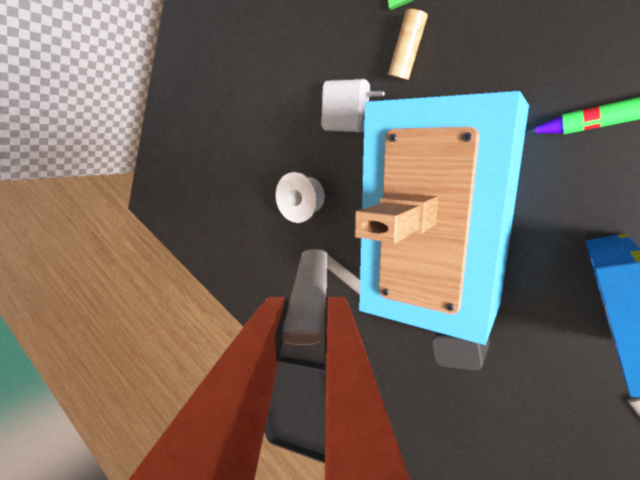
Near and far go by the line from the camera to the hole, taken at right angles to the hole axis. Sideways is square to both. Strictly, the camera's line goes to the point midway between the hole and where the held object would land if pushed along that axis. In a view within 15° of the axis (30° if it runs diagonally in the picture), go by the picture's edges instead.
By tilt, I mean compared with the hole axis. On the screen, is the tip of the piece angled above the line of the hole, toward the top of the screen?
Yes
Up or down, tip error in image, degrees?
Up 15°
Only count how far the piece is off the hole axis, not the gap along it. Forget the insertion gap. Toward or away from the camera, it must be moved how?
Toward the camera
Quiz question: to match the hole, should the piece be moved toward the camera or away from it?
Toward it
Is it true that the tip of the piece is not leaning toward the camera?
Yes
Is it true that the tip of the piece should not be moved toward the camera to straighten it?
No
